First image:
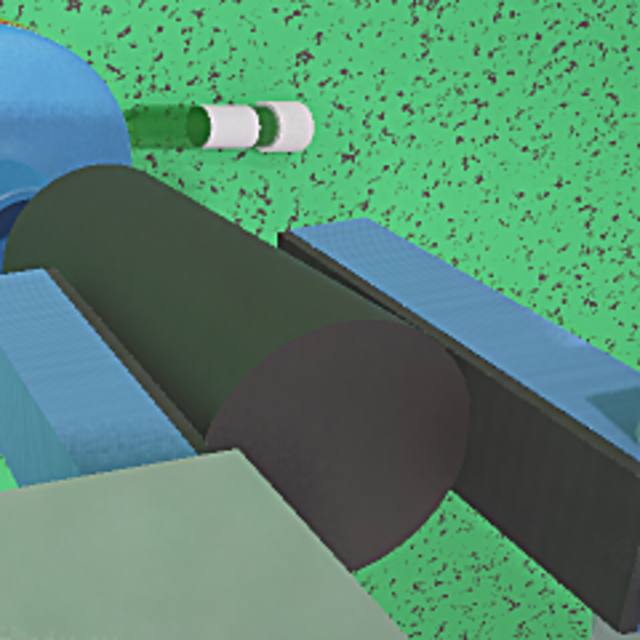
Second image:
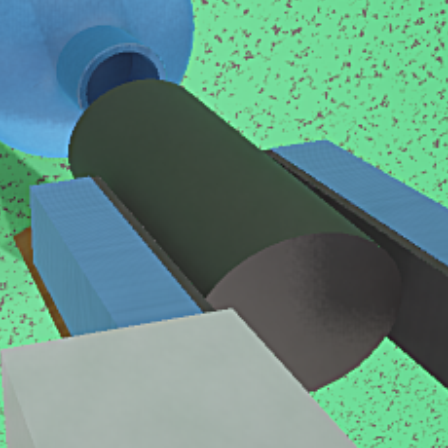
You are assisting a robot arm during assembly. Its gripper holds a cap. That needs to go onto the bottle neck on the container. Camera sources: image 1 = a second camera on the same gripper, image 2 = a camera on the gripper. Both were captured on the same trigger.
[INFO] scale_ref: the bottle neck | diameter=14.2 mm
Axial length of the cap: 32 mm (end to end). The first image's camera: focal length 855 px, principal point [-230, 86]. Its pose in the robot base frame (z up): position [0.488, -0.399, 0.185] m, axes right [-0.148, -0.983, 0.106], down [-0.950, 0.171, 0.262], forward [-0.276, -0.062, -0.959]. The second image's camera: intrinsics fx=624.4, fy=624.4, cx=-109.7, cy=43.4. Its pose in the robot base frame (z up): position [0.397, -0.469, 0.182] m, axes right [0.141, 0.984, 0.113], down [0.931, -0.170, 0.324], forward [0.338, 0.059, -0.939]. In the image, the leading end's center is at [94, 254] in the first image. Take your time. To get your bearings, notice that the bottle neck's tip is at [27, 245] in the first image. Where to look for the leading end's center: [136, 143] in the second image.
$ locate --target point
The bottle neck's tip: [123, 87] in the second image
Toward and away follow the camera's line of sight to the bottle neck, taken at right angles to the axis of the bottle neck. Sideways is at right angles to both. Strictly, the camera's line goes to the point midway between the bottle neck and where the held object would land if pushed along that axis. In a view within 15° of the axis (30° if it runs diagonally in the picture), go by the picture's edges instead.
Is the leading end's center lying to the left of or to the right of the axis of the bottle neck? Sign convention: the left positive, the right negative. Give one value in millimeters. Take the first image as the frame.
-4.5

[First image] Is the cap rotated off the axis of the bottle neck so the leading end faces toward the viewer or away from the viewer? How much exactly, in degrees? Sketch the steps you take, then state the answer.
If it were straight, the cap would be seen about 37° from end-on
It's seen about 37° from end-on
Its rear end leans 37 - 37 = 0°
So: 0 degrees

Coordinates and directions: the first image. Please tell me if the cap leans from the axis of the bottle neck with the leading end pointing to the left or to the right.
Left

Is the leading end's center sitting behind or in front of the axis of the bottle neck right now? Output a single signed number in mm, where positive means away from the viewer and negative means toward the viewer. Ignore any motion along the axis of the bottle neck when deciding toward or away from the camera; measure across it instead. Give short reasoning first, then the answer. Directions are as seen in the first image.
The first image: leading end at [94, 254], bottle neck at [27, 245]
The second image: leading end at [136, 143], bottle neck at [123, 87]
Let g be the gap along the axis, d the offset away from the first image's camera, and s the offset to the right in the first image
s ≈ 4.5 mm
In the first image it looks 4.8 mm out along the axis: 0.56 g + 0.83 d - 0.03 s = 4.8
In the second image it looks 6.3 mm out along the axis: 0.57 g - 0.81 d - 0.1 s = 6.3
Solving: g = 10.4 mm, d = -1.0 mm
So: -1.0
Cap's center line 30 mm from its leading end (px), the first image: [315, 438]
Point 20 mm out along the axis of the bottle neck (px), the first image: [113, 342]
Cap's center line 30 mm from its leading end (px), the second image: [282, 307]
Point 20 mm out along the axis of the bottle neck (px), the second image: [199, 151]
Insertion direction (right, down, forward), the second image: [-0.11, -0.32, 0.94]
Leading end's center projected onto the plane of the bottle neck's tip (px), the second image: [104, 111]
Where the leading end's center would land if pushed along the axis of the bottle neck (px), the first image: [51, 213]
